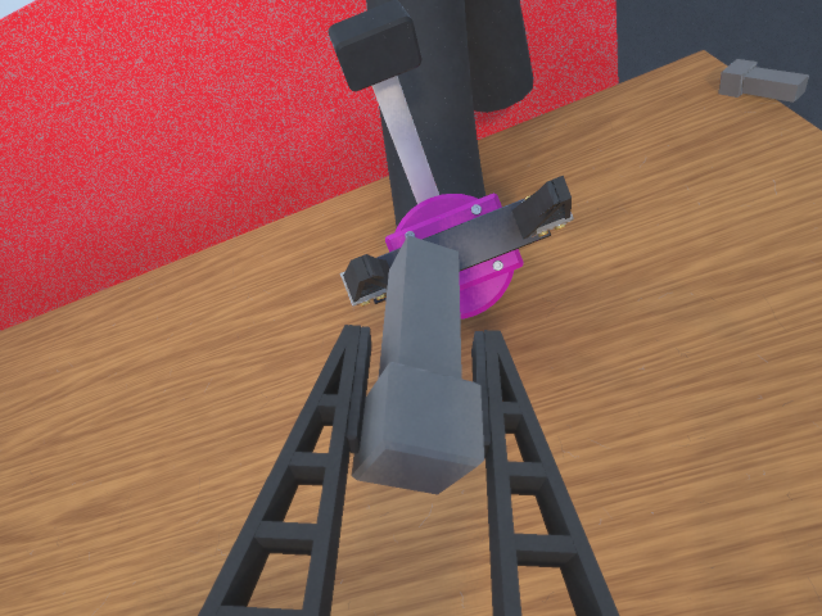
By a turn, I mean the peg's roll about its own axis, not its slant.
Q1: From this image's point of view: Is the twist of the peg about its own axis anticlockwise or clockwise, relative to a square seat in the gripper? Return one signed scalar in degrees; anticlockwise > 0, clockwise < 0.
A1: -21.2

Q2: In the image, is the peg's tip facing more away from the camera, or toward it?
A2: Away

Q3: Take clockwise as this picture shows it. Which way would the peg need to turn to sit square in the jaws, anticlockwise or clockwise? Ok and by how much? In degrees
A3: Anticlockwise, 21.2°

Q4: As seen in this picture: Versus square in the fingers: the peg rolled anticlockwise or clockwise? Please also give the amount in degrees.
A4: Clockwise, 21.2°

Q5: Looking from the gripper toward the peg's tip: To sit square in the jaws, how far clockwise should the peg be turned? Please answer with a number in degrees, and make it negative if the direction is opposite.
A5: -21.2
